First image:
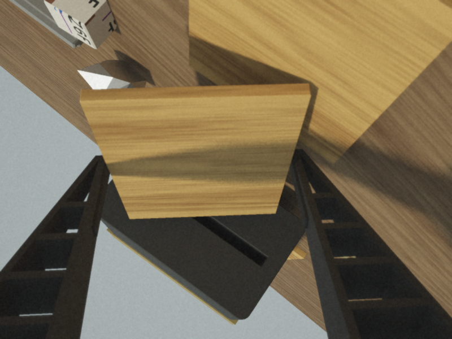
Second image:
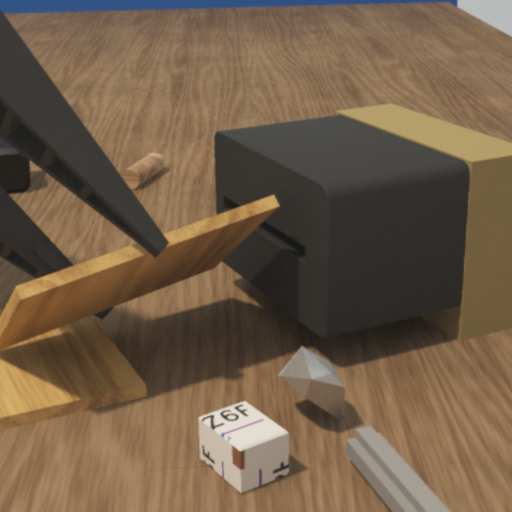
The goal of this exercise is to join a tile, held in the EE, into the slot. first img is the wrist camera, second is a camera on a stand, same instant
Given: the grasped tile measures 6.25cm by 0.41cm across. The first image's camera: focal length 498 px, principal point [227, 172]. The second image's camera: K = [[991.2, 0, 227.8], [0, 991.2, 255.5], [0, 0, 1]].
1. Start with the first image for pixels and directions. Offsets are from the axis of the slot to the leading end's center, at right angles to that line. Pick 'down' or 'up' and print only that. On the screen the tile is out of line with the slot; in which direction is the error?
up
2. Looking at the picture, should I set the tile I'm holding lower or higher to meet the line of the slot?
lower
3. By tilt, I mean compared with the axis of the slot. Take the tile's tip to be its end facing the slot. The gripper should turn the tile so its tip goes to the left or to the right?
So the tip goes to the left.
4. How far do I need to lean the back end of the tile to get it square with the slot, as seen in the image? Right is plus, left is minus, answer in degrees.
2°
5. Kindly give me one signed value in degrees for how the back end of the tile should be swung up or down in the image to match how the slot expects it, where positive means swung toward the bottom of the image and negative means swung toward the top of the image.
+10°
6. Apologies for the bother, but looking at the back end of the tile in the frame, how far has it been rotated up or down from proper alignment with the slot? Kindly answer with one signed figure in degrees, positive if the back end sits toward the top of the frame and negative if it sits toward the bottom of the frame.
+10°
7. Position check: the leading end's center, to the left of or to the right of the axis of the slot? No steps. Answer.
left
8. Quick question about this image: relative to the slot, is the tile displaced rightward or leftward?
It's displaced leftward.
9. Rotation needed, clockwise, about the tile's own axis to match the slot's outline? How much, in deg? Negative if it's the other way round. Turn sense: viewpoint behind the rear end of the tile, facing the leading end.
+38
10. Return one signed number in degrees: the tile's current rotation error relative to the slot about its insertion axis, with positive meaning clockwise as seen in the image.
-38
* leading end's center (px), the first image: [202, 212]
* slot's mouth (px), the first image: [206, 220]
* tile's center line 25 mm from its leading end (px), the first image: [201, 188]
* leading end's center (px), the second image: [242, 234]
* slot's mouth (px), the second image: [261, 226]
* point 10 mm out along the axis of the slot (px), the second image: [235, 231]
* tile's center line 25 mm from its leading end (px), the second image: [180, 257]
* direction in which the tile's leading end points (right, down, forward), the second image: [0.84, -0.32, 0.44]
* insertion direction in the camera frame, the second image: [0.91, -0.17, 0.39]
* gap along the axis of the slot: 0.9 cm
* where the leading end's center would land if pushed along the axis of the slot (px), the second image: [264, 230]
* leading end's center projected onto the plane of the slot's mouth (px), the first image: [202, 215]
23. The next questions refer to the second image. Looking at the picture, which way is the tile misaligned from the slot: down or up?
Down
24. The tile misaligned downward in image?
Yes
